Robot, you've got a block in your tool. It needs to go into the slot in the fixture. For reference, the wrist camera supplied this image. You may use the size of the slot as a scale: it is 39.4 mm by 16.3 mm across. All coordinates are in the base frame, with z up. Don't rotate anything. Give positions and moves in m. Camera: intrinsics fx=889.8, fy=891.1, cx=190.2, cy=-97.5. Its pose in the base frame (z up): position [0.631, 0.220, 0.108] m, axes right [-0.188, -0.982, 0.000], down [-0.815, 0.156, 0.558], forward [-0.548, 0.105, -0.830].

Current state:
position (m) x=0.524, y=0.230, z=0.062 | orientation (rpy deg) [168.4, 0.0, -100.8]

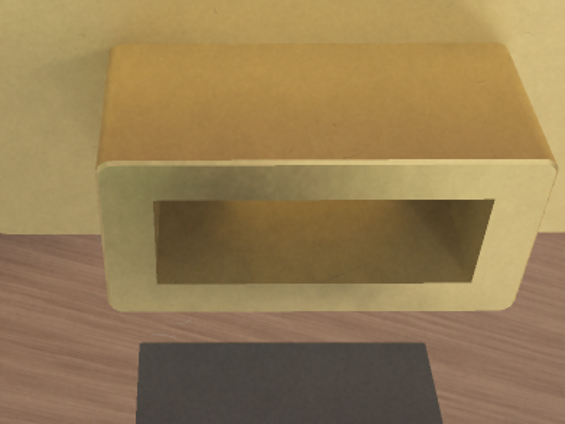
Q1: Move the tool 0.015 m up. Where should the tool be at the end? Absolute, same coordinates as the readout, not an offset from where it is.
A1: x=0.524, y=0.230, z=0.077
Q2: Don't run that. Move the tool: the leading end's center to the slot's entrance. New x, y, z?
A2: x=0.536, y=0.223, z=0.054
